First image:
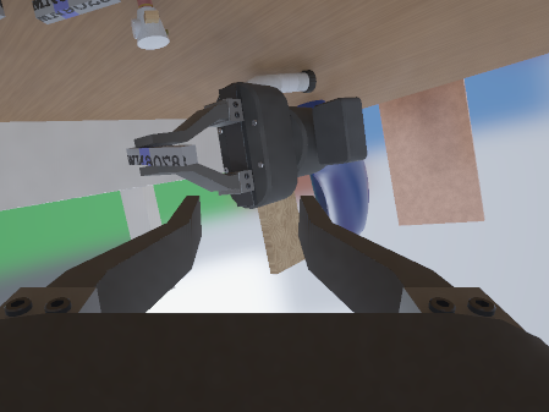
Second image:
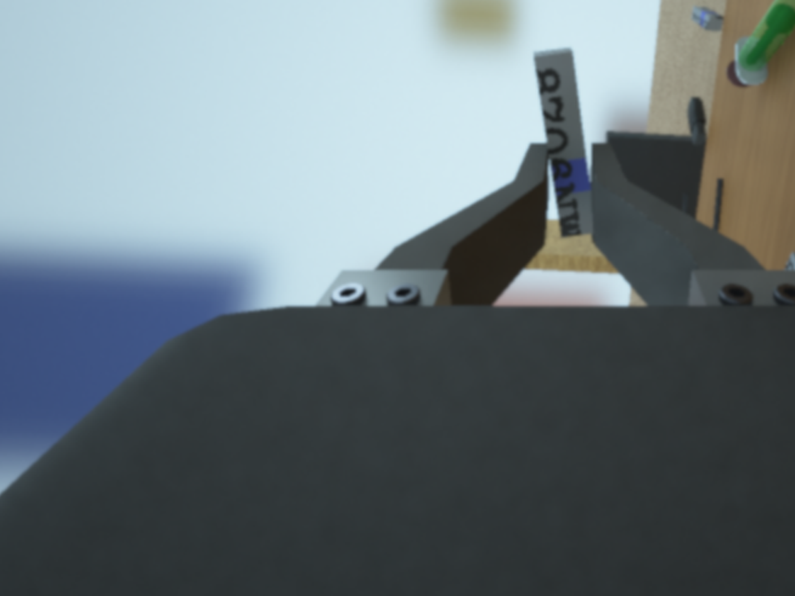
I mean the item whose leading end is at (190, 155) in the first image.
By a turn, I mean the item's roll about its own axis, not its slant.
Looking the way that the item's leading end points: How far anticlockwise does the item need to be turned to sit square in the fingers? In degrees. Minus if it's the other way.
+4

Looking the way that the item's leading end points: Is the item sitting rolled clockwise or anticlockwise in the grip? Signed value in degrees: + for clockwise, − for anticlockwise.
+4
